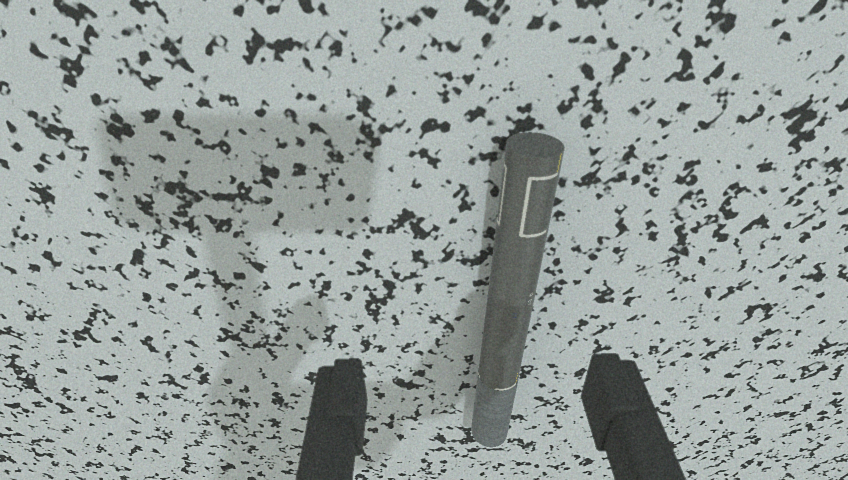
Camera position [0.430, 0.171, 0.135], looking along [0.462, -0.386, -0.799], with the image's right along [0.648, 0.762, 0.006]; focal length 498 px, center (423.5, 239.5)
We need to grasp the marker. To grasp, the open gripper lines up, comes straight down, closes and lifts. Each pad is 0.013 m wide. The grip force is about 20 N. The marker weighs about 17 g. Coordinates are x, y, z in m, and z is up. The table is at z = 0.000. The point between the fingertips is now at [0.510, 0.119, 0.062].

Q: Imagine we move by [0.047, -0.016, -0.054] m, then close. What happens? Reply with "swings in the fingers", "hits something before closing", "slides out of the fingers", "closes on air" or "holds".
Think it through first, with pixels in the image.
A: Open fingertips: [434, 338] and [570, 335]
Their height above the table: 0.007 m
Way in: clear.
The fingers overlap it by 0.009 m from their tips.
Width at the pads: 0.015 m
Once gripped, the pads press on it head-on.
Weight: about 17 g
Center of mass: [506, 321], 0.009 m horizontally from the middle of where it's gripped
The pads can hold that.
Answer: holds

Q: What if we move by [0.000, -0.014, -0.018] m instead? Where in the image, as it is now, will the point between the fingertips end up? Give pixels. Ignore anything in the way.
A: [426, 344]

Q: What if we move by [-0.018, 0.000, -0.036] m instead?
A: [422, 235]

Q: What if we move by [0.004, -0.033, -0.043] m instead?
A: [391, 319]

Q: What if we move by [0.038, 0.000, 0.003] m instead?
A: [562, 456]

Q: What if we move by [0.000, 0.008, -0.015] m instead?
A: [494, 314]

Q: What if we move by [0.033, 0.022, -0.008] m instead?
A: [618, 377]
